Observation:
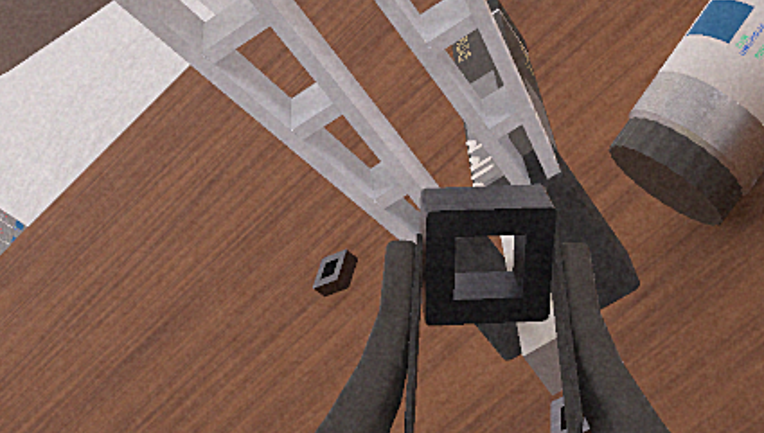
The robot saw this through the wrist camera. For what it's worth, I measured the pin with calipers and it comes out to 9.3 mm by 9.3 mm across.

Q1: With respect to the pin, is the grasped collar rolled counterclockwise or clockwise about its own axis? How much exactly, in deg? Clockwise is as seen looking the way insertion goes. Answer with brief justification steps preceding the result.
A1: Across its leading end, its midline runs from (419, 244) to (541, 240)
Matched to the pin, that would run from (429, 275) to (533, 208)
So it's rolled about 34° clockwise
So: 34° clockwise

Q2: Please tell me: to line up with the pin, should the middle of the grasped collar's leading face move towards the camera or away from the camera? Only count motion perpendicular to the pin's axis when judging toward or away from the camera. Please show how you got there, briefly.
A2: Leading end at (480, 242), pin at (562, 362)
Gap along the axis ≈ 1.6 mm
Pushed straight on, it lands at (480, 237)
Its miss has a component of 138.6 px towards the camera
Scale that way ≈ 5.51 px/mm
Offset = 138.6 / 5.51 = 25.2 mm
So: Away

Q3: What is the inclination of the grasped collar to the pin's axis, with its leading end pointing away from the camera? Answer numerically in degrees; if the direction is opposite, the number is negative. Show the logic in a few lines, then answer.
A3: If it were straight, the grasped collar would be seen about 29° from end-on
It's seen about 27° from end-on
Its back end leans 29 - 27 = 2° towards the camera, so its leading end points away from the camera
So: +2

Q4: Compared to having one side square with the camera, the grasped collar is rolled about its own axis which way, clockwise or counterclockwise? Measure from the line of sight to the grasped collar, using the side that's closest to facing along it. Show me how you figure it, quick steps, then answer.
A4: Across its leading end, its midline runs from (419, 244) to (541, 240)
Square to the camera, that would run from (422, 262) to (539, 222)
So it's rolled about 19° clockwise
So: Clockwise

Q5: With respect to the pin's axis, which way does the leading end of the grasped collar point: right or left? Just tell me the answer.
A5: Left

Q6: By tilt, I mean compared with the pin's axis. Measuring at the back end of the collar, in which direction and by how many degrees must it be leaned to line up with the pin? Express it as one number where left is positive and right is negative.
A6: +5°

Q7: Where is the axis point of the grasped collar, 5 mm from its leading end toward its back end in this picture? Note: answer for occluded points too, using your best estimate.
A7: (486, 257)

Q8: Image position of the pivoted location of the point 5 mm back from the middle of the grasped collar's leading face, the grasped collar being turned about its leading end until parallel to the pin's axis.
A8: (483, 258)
